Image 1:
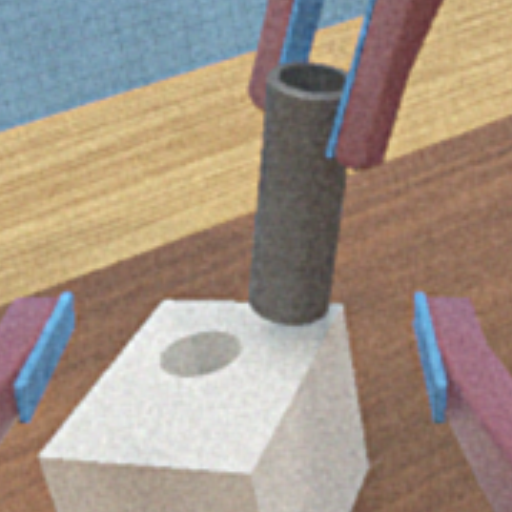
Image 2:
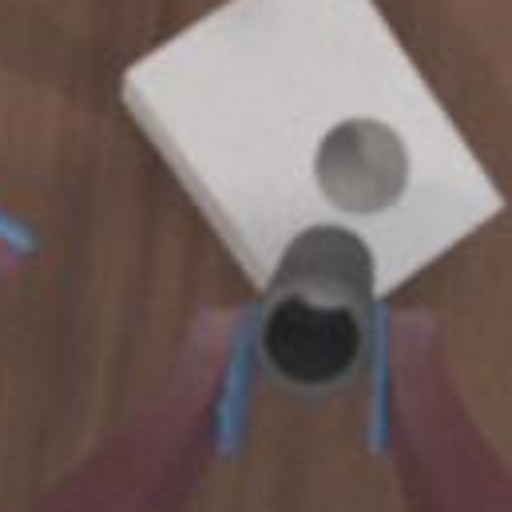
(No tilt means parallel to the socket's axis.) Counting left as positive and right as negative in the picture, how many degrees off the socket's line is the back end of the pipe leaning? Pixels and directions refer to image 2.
13°

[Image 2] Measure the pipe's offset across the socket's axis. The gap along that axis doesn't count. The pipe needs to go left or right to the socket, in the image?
Right

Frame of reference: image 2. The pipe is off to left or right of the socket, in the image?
Left

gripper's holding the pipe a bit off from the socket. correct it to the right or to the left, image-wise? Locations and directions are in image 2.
to the right

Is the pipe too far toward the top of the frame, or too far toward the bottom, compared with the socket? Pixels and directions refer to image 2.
Too far toward the bottom

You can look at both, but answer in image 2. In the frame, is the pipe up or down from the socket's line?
It's down from the line in the frame.

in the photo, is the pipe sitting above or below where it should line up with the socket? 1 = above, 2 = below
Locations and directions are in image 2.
2

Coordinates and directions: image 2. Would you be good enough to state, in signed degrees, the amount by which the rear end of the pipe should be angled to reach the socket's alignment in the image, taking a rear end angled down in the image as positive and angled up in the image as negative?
-9°

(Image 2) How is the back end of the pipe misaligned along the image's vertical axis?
Tilted down

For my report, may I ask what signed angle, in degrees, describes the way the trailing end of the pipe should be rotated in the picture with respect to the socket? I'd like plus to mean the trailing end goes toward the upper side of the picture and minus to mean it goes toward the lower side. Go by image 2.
+9°
